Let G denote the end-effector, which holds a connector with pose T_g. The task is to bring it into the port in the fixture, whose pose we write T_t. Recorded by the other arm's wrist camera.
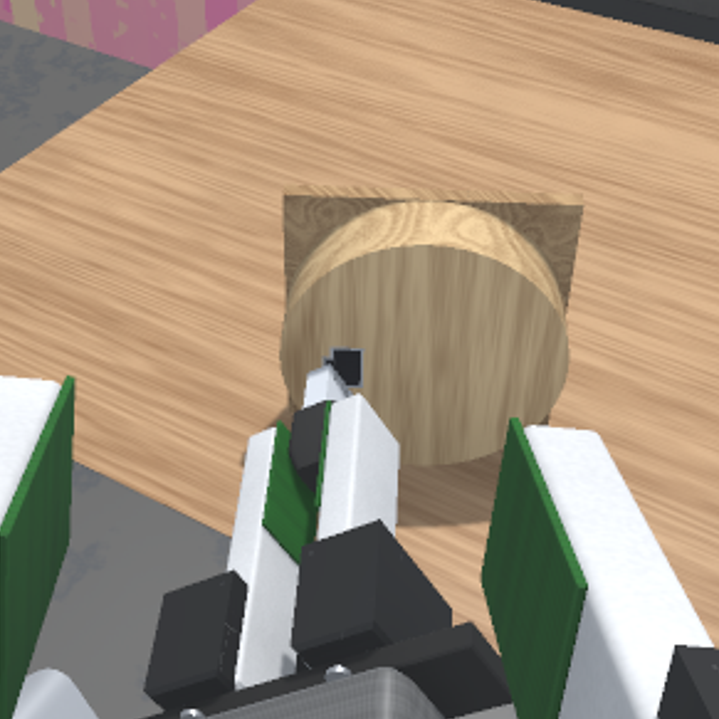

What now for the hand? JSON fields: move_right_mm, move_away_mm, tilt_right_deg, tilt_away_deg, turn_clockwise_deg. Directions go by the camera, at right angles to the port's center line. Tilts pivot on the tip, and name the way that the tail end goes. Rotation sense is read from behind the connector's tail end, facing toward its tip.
{"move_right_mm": 3.7, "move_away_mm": -0.3, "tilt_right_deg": 0, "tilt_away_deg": 0, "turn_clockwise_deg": 31}
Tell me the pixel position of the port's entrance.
(346, 367)
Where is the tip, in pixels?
(330, 382)
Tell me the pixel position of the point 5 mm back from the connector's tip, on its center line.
(329, 395)
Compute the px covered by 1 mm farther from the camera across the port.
2.9
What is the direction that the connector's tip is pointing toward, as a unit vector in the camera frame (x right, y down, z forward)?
[0.11, -0.69, 0.72]
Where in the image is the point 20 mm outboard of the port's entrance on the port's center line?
(341, 419)
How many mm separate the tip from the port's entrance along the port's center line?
6.2 mm
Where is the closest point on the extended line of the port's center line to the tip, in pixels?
(345, 383)
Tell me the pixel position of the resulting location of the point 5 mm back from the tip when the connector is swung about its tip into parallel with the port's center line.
(329, 395)
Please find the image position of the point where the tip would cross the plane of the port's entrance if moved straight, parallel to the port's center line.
(332, 367)
